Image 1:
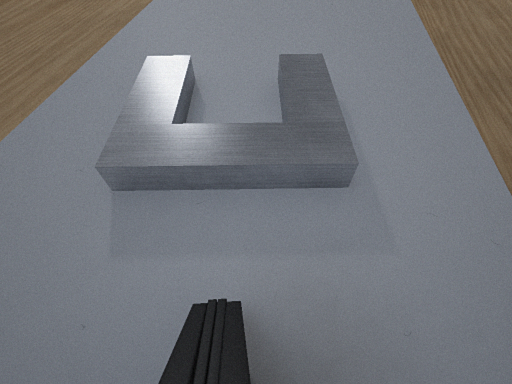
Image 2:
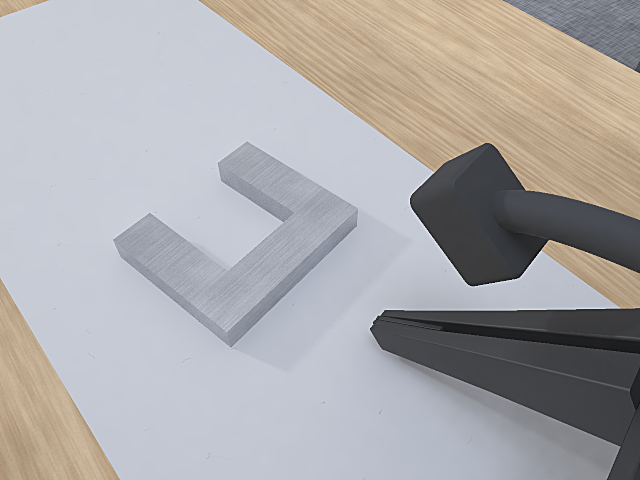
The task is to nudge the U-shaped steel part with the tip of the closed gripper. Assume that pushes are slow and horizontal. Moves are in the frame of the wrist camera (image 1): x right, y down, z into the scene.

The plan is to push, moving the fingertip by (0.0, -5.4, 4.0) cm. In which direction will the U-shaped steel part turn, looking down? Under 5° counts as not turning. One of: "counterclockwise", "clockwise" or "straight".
straight

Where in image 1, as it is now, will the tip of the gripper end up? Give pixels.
(232, 150)

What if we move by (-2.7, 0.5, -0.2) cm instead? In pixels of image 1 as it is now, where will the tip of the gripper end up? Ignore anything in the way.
(121, 342)
